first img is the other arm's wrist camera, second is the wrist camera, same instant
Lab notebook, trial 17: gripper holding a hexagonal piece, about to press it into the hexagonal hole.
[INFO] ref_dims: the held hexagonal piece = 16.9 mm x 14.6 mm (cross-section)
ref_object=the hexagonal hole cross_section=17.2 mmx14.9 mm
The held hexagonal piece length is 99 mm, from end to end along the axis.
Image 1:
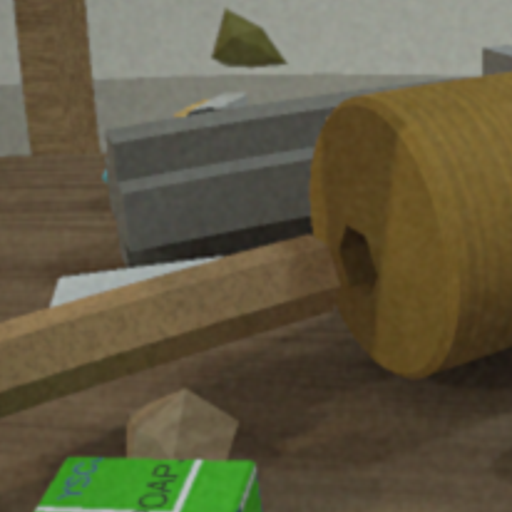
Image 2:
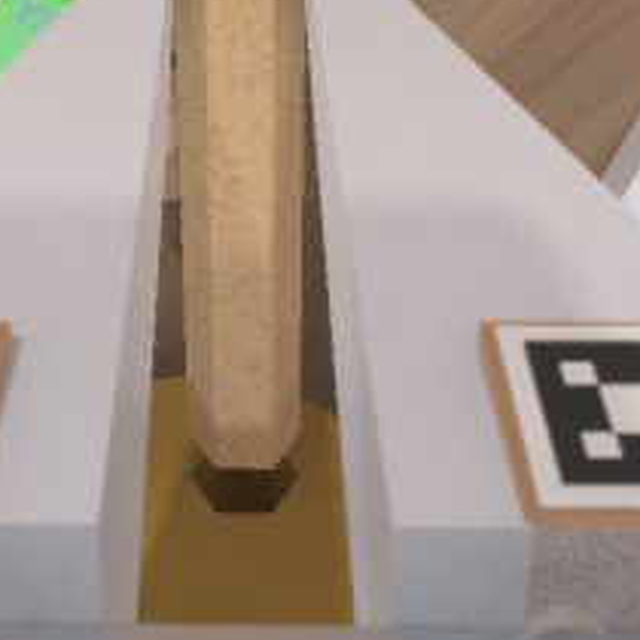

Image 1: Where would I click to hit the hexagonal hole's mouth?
(357, 262)
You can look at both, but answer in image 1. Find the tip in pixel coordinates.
(321, 272)
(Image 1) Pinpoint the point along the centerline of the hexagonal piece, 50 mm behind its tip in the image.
(96, 339)
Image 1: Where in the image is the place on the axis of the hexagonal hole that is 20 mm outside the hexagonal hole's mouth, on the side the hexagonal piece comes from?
(273, 286)
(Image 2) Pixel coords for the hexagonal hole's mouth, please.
(244, 474)
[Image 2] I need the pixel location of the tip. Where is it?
(243, 431)
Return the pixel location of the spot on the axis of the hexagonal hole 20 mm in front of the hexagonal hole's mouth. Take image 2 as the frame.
(243, 373)
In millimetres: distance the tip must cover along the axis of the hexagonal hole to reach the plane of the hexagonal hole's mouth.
8.8 mm
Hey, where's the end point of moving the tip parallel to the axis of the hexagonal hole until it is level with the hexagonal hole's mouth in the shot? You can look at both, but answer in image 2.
(244, 474)
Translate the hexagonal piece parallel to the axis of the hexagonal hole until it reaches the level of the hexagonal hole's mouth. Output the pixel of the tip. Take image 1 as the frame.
(357, 262)
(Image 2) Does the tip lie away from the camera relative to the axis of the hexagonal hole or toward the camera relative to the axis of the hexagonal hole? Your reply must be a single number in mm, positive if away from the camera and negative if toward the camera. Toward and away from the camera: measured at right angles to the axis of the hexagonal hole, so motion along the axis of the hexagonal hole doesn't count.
0.0
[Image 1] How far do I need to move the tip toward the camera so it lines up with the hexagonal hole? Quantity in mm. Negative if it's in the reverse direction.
0.0
